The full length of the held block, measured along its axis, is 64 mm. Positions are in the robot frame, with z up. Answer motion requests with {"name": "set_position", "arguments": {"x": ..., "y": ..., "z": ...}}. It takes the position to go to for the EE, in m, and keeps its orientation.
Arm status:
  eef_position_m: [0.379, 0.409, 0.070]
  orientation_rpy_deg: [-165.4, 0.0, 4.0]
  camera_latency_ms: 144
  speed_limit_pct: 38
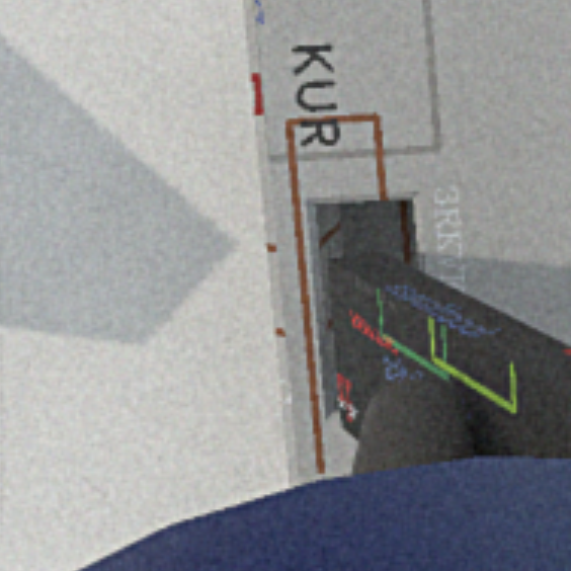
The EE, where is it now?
[0.379, 0.409, 0.070]

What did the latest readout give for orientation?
[-165.4, 0.0, 4.0]
